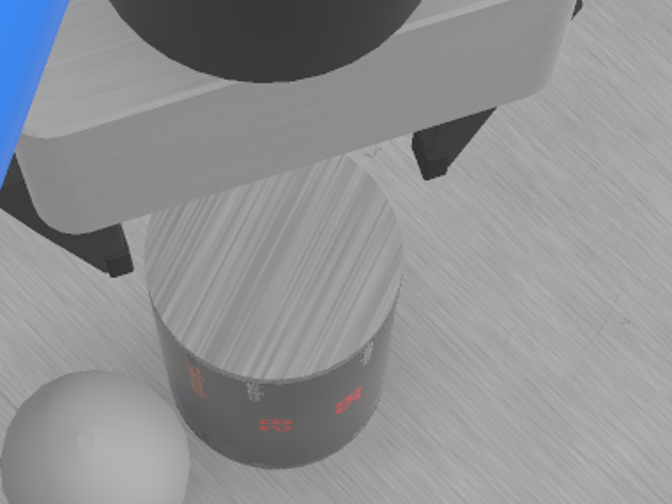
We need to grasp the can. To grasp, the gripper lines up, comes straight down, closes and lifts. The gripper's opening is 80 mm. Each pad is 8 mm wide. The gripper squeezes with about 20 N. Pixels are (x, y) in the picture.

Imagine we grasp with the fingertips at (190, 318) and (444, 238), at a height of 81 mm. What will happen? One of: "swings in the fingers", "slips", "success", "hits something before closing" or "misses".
hits something before closing
